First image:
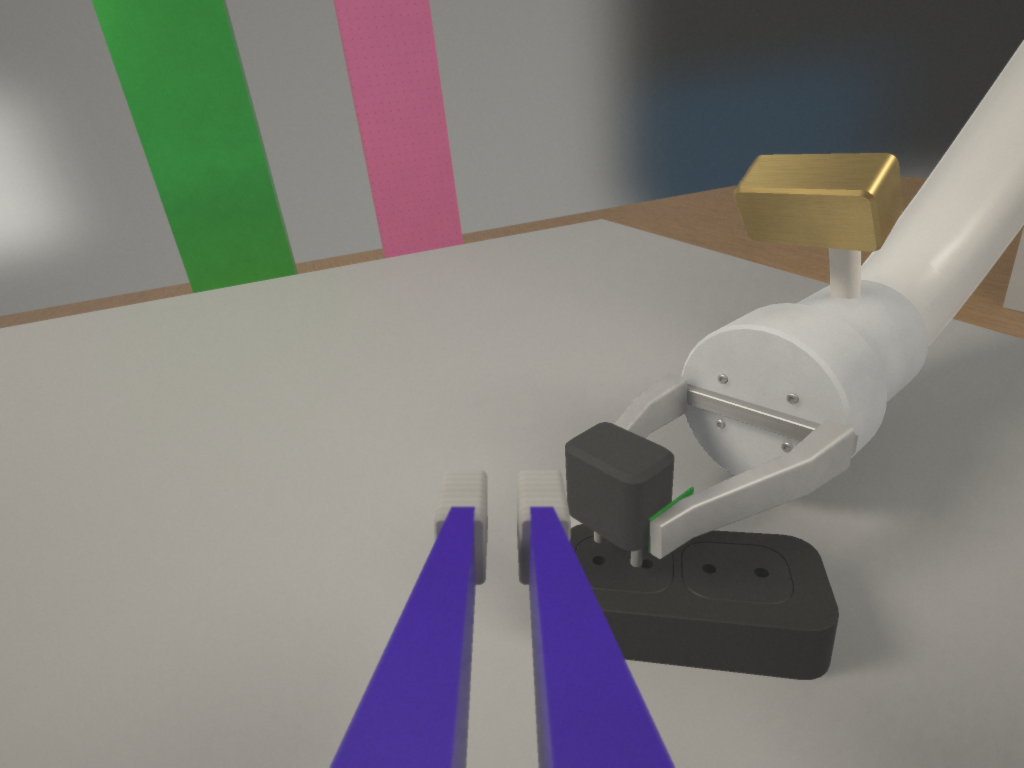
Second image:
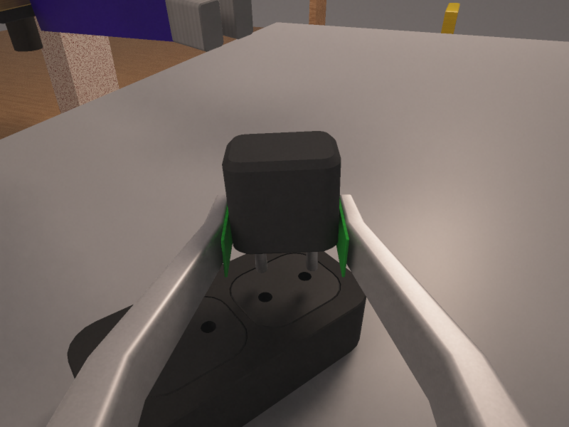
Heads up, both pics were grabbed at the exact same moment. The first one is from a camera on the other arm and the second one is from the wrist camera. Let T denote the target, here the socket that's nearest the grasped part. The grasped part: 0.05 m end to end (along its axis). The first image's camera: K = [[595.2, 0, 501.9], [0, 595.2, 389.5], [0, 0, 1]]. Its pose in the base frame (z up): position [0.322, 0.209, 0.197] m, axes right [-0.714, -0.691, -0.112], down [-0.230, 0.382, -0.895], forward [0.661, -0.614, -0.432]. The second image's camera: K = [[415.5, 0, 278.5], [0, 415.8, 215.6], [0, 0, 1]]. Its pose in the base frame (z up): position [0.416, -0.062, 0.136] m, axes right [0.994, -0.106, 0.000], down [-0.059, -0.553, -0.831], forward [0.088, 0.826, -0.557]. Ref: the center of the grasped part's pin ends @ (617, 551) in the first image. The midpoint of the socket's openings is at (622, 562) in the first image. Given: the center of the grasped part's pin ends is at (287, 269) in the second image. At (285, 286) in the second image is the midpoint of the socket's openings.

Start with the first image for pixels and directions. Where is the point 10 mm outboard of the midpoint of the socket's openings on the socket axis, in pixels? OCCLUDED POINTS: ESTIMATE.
(621, 542)

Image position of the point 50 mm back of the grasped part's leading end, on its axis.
(618, 447)

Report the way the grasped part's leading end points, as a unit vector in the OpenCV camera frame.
[0.09, 0.88, 0.47]

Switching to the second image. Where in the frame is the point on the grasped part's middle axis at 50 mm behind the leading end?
(280, 146)

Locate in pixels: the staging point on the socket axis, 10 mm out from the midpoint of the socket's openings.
(285, 266)

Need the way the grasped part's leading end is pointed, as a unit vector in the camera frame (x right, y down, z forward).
[0.05, 0.83, 0.55]

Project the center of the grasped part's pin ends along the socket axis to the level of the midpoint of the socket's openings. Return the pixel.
(286, 282)

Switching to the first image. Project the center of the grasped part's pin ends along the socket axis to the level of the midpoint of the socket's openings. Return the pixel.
(617, 564)

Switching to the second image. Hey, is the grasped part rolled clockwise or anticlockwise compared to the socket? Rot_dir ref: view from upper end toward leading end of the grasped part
Clockwise

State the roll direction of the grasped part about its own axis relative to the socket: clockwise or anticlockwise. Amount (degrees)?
Clockwise, 37°

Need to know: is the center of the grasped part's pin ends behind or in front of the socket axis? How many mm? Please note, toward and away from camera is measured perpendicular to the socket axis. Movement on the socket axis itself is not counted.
Behind, 2 mm

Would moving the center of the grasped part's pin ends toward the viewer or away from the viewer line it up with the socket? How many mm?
Toward, 2 mm

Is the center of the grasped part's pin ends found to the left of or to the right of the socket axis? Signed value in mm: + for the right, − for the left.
0

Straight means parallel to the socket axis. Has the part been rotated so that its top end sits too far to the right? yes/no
no

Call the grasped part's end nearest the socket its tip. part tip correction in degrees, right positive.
-3

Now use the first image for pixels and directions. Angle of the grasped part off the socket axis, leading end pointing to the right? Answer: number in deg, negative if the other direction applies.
-2

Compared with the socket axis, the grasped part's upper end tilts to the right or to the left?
Right
